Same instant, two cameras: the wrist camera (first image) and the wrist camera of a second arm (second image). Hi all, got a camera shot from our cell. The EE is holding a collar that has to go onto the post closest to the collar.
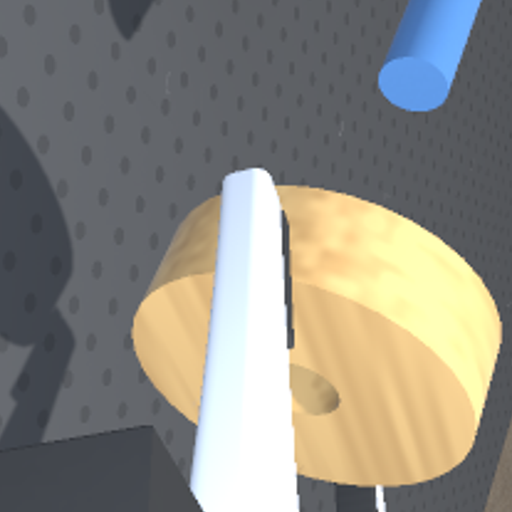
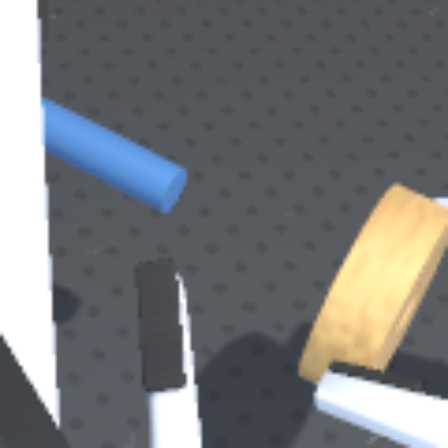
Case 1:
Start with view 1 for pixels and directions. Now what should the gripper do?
It's lined up and straight, so slide it straight on.
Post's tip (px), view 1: [413, 85]
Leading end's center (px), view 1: [329, 303]
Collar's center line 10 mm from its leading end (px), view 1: [303, 370]
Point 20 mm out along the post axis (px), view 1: [373, 189]
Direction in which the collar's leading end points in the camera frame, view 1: [0.36, -0.77, 0.52]
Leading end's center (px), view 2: [349, 280]
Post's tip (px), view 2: [174, 190]
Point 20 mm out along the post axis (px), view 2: [263, 236]
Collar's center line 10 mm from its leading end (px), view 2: [396, 303]
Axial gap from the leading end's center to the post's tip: 38.8 mm
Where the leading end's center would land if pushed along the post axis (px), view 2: [174, 190]
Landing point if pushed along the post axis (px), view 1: [412, 85]
